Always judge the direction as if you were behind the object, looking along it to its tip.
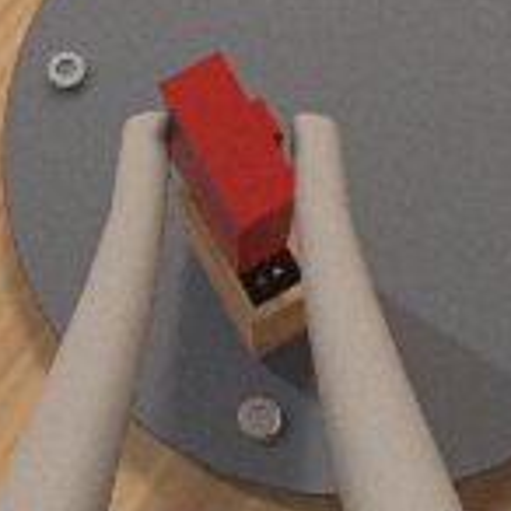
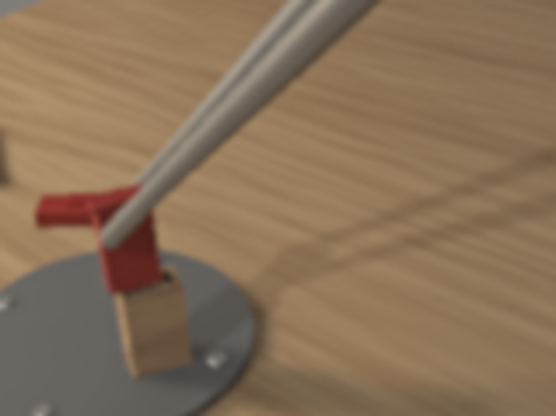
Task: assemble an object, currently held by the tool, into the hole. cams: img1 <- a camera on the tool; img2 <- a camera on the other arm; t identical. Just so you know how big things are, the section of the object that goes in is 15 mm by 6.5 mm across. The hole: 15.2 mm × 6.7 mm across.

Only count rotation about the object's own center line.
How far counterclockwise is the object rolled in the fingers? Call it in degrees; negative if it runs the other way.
+30

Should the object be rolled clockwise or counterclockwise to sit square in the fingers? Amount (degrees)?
clockwise, 30°
